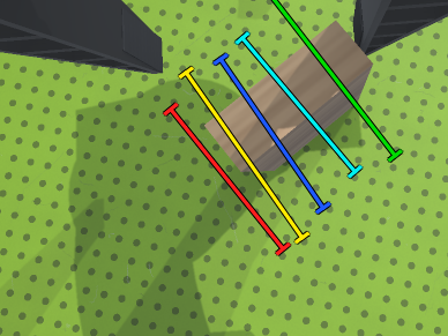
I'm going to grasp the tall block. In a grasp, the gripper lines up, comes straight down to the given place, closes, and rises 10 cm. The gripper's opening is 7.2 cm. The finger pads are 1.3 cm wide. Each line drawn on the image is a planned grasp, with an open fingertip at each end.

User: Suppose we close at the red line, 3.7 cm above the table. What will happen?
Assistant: The fingers miss it, and close on air.
